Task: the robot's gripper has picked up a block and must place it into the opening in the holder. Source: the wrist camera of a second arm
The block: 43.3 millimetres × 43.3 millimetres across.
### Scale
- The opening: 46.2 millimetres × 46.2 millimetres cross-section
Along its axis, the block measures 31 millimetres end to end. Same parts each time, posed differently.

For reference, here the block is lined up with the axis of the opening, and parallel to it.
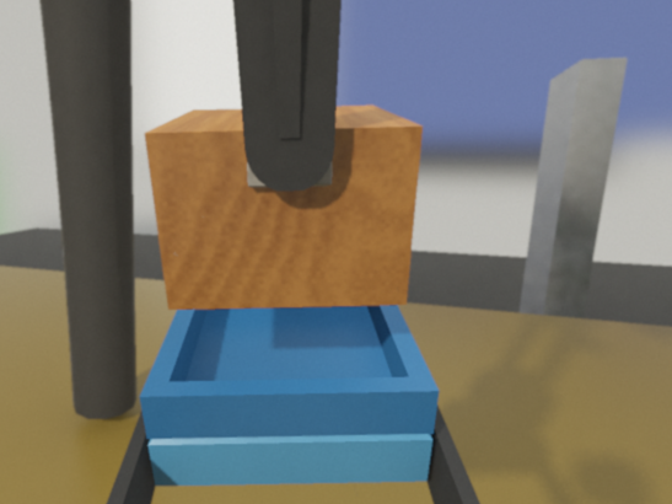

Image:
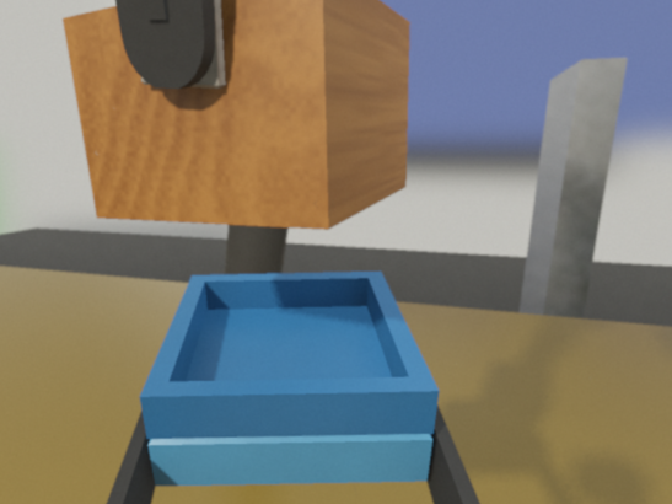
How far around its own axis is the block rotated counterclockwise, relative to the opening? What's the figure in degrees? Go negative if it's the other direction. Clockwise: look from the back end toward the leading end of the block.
-27
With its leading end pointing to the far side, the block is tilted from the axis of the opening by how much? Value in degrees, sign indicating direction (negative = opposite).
-7
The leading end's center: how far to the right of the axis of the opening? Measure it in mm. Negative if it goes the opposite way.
-4
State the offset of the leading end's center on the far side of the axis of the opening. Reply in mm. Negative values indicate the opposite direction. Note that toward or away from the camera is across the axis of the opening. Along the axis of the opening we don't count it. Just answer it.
-9
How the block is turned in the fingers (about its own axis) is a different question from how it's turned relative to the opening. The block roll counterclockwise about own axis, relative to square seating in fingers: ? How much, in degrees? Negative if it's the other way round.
0

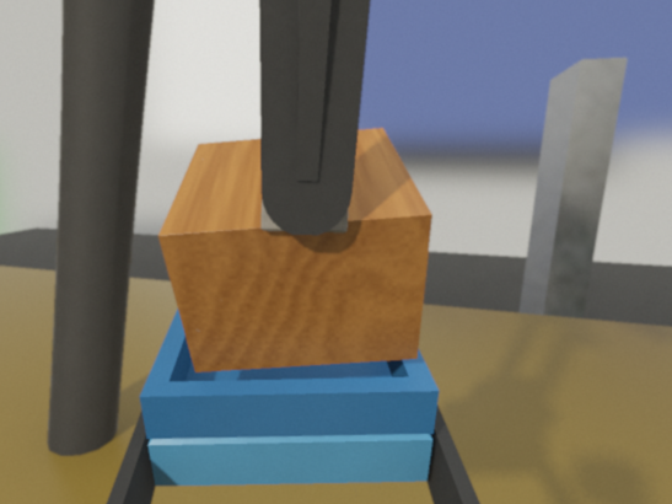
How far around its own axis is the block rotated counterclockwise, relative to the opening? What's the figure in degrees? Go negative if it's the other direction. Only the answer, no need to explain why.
-1
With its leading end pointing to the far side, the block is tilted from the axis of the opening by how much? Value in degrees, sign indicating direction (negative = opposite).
11
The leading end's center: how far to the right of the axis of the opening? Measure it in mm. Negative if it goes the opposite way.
3
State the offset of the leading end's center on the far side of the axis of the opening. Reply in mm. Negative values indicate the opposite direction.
0
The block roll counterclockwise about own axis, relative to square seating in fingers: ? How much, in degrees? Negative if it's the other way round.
-2

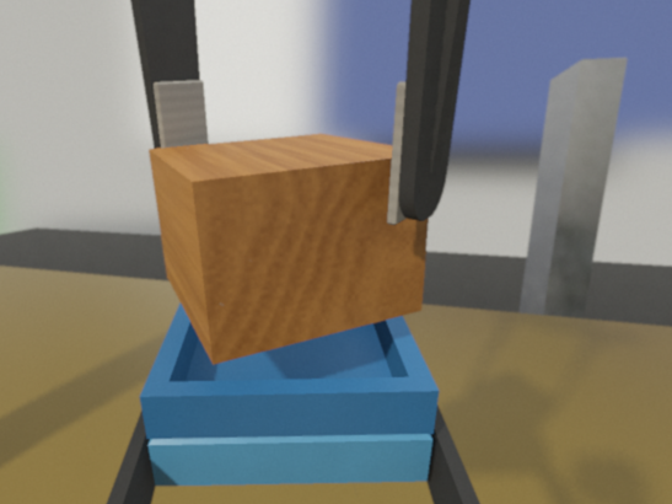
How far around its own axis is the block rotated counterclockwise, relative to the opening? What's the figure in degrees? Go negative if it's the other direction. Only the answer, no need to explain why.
23
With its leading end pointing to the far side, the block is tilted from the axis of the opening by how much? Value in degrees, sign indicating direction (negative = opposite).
-1
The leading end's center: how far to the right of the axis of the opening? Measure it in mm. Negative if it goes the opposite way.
-1
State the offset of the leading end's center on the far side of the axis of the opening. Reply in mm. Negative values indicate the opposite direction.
-2
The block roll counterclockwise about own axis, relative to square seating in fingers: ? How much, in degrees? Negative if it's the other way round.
-28

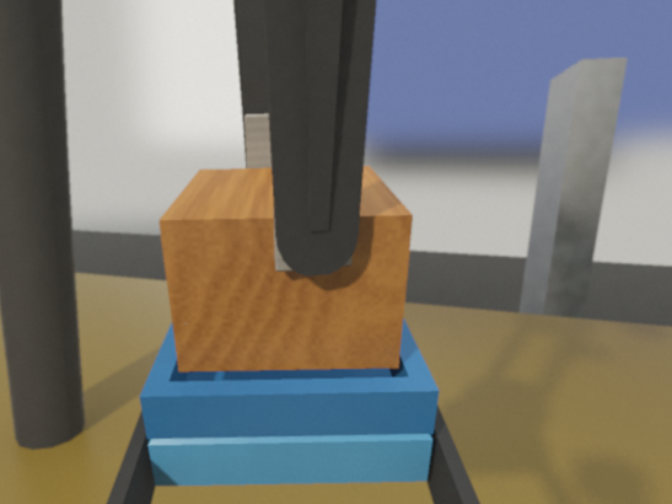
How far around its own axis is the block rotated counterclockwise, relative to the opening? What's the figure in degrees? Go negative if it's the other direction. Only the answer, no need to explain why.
0
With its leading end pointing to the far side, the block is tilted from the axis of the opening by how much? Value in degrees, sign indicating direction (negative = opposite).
0
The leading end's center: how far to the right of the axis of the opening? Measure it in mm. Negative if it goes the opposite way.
0
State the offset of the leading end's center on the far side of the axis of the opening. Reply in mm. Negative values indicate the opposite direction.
1
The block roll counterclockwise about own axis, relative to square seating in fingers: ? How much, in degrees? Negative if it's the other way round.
-9

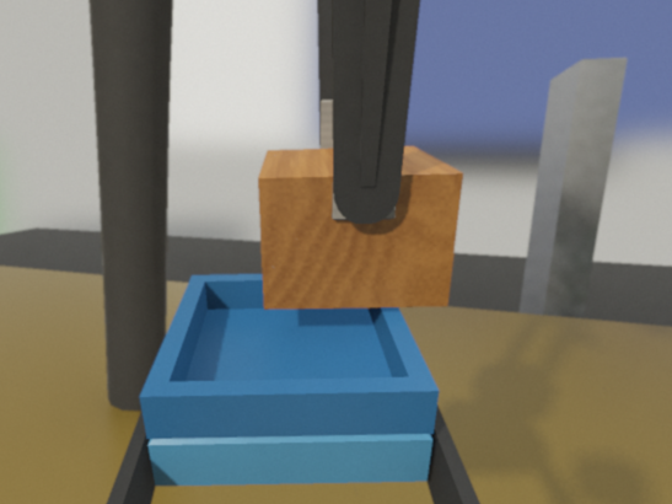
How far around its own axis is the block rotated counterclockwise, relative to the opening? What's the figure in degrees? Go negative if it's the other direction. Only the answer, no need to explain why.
-1
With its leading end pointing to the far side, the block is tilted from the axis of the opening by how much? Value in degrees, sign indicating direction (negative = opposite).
-1
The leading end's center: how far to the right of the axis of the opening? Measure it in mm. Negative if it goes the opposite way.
15
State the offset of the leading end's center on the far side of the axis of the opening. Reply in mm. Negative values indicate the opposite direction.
24
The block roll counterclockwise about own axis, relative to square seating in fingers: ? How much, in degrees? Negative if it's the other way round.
0

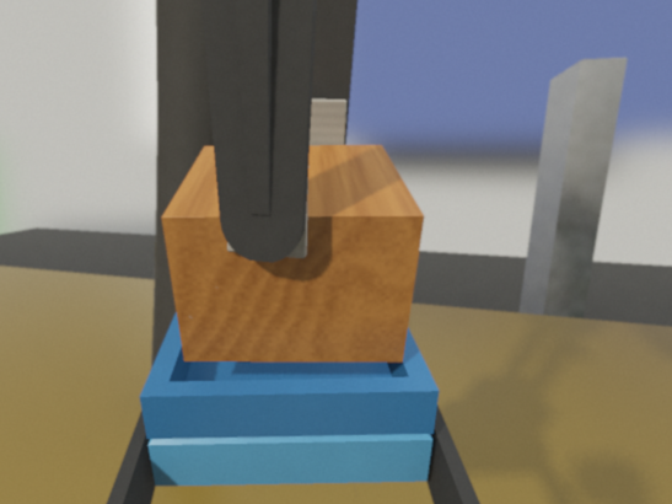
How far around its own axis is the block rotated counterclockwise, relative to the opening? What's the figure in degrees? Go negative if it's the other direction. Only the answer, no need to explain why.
-1
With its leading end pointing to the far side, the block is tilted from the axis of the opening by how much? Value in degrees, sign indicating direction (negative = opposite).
7
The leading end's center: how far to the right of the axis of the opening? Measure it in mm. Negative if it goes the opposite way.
1
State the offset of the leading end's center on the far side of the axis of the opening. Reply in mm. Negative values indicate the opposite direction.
2
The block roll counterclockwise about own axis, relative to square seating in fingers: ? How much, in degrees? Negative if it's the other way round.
12

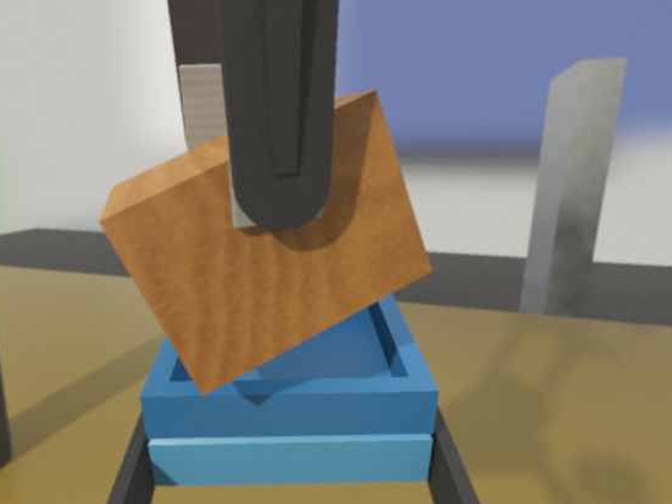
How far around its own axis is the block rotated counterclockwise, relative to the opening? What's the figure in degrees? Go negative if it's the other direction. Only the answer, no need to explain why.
18
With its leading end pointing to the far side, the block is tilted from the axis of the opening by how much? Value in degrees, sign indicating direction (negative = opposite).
0
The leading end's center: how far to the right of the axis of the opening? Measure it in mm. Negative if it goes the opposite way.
-1
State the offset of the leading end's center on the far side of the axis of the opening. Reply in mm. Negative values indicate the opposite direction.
-10
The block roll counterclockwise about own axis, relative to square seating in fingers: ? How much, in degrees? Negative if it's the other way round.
1
